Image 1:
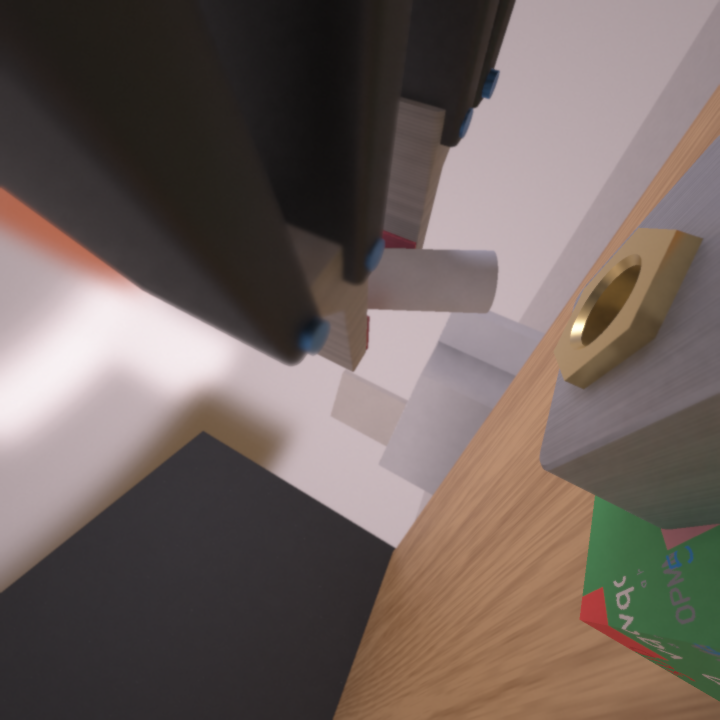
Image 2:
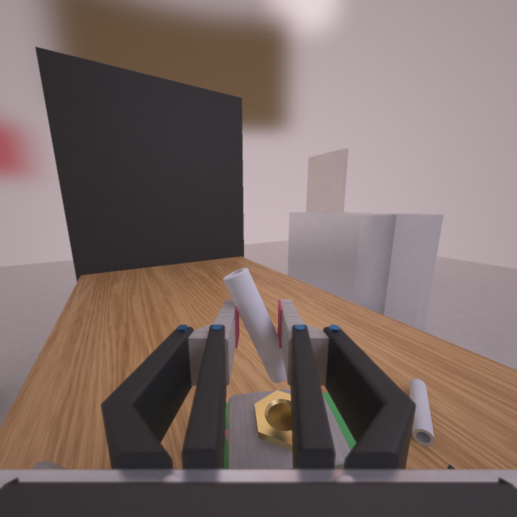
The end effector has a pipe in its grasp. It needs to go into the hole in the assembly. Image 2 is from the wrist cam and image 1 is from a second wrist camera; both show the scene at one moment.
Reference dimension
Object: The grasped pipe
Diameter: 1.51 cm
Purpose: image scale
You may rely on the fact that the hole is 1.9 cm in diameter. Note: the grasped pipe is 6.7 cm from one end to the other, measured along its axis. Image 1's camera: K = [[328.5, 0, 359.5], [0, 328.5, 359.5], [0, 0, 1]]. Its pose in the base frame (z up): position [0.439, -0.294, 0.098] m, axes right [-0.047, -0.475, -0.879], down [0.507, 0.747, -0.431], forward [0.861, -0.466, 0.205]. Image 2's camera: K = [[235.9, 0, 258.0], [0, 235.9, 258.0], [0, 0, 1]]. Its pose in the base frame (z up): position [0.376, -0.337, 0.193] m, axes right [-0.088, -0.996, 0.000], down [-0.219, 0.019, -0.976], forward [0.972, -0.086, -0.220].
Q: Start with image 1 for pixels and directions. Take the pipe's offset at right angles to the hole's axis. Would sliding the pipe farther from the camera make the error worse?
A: Yes

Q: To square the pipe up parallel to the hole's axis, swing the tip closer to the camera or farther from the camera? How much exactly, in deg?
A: closer, 14.7 degrees

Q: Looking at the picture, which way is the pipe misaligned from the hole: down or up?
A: Down

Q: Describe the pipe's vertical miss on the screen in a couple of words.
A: Too far down

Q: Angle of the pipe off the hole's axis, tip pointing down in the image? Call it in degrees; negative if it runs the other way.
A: -19.2
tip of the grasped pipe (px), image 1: (488, 282)
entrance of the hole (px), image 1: (601, 304)
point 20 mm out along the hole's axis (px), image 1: (512, 269)
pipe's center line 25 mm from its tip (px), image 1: (386, 279)
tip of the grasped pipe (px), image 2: (281, 373)
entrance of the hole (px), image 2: (283, 413)
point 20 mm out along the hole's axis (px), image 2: (283, 385)
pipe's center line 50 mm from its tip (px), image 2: (247, 299)
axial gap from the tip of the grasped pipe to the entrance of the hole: 23.5 mm
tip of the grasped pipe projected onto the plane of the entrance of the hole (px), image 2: (280, 406)
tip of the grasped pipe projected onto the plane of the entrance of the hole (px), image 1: (584, 321)
